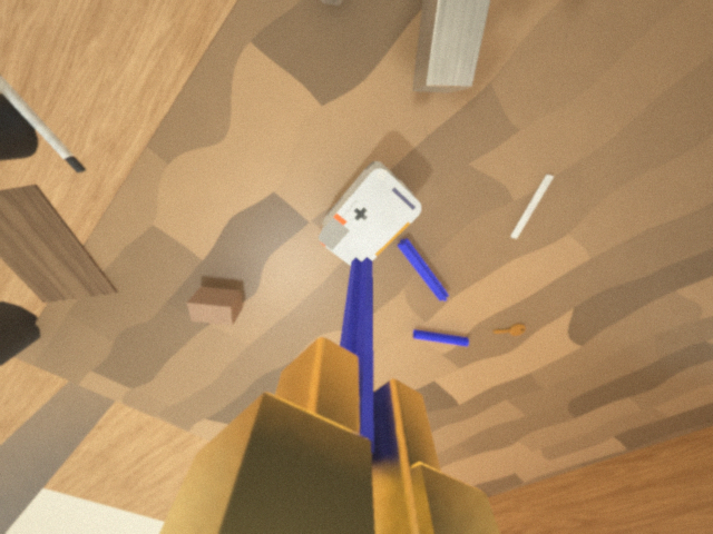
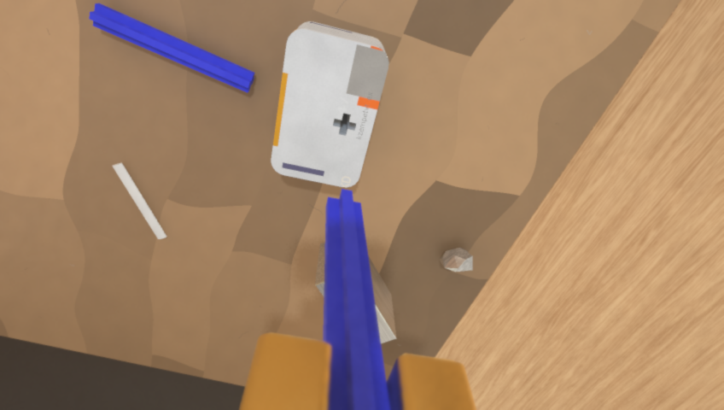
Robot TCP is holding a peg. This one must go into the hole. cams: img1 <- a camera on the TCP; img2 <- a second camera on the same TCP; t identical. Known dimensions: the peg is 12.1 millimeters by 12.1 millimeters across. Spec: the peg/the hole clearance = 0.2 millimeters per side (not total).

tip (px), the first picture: [362, 265]
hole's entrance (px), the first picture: [360, 214]
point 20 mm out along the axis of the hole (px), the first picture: [361, 222]
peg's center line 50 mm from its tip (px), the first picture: [357, 332]
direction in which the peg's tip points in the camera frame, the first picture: [0.05, -0.50, 0.86]
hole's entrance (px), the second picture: [344, 124]
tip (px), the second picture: [343, 204]
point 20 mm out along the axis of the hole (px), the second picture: [343, 137]
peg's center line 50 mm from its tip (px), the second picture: [349, 301]
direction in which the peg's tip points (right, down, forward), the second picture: [-0.06, -0.48, 0.87]
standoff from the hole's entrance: 87.3 mm
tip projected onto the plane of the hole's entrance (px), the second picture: [347, 125]
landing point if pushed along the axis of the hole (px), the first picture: [359, 213]
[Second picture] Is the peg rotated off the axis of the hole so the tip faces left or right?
left
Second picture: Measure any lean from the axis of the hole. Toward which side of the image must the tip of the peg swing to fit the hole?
Right
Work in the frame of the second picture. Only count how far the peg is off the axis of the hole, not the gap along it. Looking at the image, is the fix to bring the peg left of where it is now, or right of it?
The fix is to bring it left.
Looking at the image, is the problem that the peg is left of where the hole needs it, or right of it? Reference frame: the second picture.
It's right of it.
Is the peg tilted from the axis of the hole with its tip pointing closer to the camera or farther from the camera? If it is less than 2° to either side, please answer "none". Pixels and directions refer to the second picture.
none
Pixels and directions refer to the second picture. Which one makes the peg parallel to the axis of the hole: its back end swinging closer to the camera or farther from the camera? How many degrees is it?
farther, 1°
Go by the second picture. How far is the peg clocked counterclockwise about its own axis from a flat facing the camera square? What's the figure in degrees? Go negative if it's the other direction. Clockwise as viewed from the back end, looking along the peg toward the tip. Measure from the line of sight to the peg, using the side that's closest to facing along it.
-15
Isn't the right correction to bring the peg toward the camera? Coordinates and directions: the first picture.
No
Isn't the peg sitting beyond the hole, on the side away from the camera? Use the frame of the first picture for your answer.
No
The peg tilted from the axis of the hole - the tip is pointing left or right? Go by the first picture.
right
